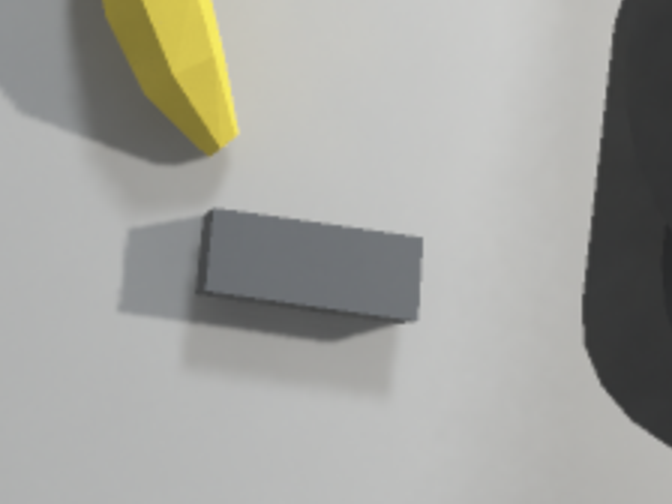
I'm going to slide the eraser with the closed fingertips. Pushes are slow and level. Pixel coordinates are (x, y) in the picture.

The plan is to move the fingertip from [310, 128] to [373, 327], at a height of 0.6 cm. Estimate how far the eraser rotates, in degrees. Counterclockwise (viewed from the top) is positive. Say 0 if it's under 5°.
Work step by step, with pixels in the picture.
In the picture, it goes mostly down.
The center of mass is at [307, 266].
The push's line passes right of the center of mass.
Pushing down, right of the center of mass, turns it clockwise.
Answer: -36
